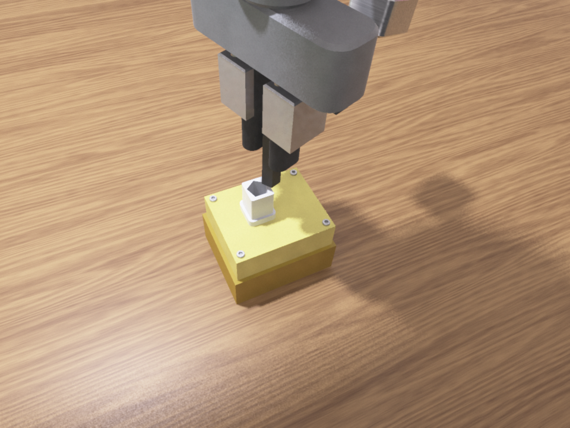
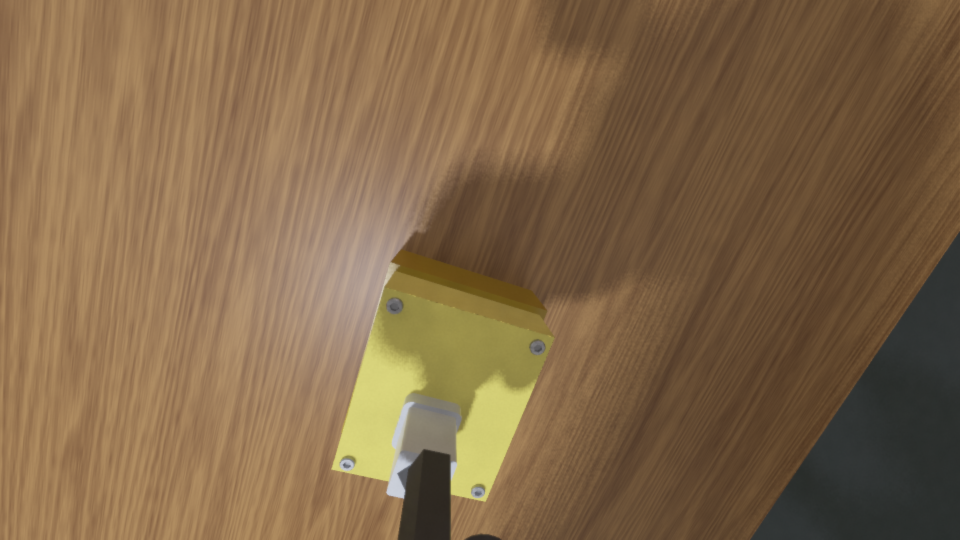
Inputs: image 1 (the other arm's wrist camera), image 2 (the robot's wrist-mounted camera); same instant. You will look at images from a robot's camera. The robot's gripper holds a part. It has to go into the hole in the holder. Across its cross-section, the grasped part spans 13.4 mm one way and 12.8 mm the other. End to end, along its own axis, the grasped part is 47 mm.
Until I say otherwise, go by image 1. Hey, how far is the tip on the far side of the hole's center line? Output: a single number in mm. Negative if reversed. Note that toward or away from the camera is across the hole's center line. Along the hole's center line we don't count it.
3
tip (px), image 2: [431, 467]
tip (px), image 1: [270, 180]
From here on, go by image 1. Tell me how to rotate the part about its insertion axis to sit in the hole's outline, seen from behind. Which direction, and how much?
Clockwise, 19 degrees
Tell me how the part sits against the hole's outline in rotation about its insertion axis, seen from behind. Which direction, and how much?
Counterclockwise, 19 degrees
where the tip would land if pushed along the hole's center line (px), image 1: [270, 185]
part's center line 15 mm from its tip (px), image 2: [428, 512]
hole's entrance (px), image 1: [257, 188]
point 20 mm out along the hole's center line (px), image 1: [258, 169]
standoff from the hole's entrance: 5 mm
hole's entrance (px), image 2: [421, 478]
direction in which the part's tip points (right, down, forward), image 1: [-0.05, 0.61, 0.79]
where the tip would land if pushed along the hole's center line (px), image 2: [432, 454]
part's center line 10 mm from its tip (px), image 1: [271, 171]
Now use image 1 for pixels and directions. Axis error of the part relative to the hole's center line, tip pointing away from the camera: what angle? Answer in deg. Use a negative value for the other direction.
0
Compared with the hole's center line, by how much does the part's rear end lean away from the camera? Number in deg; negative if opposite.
0
